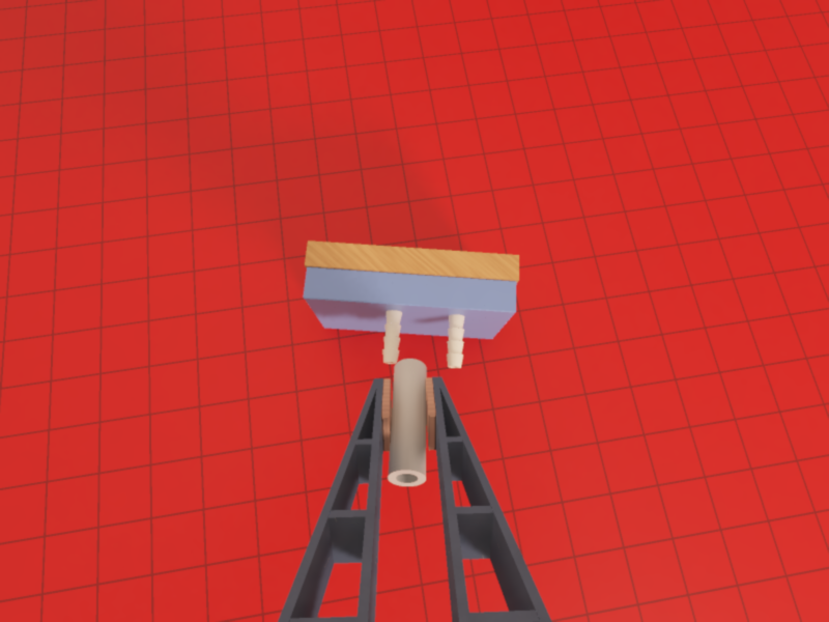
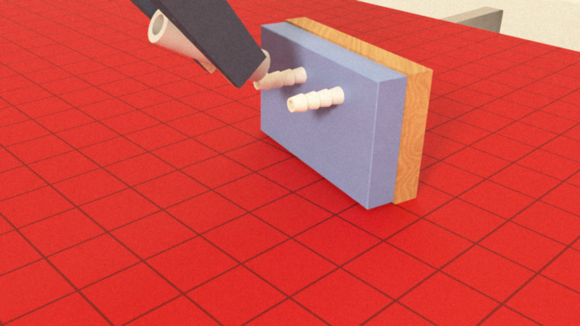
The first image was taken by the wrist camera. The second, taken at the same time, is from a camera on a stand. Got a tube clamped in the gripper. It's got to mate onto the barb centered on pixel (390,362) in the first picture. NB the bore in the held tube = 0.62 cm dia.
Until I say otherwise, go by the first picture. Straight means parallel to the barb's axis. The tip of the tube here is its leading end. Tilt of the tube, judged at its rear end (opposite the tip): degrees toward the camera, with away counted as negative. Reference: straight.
28°
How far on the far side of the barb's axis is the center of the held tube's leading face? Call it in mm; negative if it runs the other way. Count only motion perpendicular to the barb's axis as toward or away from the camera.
-9
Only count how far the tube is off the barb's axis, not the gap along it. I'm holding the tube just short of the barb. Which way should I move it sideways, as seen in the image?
Left.
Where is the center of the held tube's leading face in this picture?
(410, 367)
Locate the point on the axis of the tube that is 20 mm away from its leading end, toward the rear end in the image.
(408, 421)
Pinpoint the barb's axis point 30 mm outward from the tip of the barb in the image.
(383, 451)
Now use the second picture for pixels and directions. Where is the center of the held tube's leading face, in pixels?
(259, 66)
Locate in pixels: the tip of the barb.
(256, 83)
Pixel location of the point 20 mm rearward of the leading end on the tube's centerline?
(209, 45)
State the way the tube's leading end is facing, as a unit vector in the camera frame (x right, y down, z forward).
[0.73, 0.21, 0.65]
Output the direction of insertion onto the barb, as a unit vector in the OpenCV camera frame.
[0.86, -0.22, 0.47]
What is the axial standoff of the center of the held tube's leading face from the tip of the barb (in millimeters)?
3
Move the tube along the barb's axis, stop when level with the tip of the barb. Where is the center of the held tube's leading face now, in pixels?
(266, 65)
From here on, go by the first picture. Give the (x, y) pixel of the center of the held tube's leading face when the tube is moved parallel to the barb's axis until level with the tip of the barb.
(410, 360)
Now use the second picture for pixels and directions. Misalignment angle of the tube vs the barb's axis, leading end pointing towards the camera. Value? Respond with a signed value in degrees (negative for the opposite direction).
-12
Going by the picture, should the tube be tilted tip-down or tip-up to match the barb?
tip-up
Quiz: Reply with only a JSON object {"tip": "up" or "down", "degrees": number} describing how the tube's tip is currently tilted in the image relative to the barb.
{"tip": "down", "degrees": 25}
